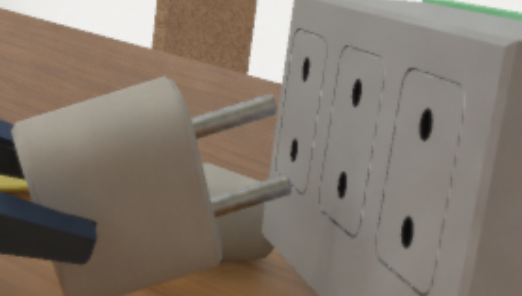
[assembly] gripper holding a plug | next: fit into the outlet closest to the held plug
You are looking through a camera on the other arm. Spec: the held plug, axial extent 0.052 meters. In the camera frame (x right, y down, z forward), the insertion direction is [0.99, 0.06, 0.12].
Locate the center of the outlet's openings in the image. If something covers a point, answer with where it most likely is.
x=349, y=139
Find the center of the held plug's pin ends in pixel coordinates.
x=282, y=144
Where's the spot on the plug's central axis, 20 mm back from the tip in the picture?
x=189, y=173
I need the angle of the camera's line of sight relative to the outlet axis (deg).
71°
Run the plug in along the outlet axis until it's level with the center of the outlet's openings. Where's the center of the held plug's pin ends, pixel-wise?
x=340, y=149
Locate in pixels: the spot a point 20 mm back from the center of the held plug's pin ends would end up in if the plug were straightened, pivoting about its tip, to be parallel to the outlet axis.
x=187, y=137
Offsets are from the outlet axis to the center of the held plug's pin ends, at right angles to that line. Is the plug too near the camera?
No
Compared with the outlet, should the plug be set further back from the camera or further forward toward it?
Further forward
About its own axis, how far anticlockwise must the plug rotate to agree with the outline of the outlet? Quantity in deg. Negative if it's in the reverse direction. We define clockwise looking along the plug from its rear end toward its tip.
14
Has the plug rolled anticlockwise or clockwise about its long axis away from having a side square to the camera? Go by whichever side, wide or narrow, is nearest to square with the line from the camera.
Clockwise
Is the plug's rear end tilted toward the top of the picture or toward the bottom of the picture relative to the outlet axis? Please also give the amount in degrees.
Down, 22°
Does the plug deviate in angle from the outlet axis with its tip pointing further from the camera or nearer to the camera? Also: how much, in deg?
Nearer, 4°
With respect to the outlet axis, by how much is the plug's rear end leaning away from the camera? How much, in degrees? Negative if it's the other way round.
4
